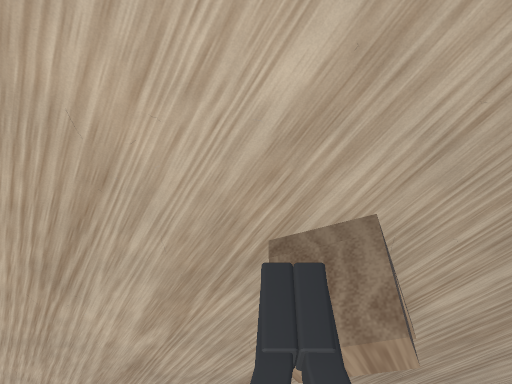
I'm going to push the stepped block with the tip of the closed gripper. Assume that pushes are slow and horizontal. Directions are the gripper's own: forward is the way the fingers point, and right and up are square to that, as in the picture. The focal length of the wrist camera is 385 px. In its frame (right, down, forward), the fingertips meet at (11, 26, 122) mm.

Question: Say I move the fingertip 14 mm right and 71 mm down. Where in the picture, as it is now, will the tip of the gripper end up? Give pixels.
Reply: (313, 356)

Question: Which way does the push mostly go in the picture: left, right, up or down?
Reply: down

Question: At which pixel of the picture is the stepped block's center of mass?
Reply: (346, 302)

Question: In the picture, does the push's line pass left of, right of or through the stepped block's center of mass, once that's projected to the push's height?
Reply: Left of it

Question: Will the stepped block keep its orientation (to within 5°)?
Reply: No.
